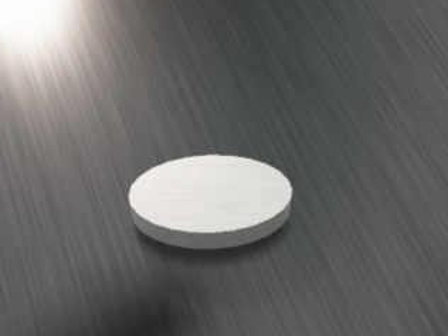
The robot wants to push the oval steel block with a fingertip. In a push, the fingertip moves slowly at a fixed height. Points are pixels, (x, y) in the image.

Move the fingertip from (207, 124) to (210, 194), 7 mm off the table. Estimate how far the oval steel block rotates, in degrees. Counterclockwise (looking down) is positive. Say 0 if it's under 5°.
0
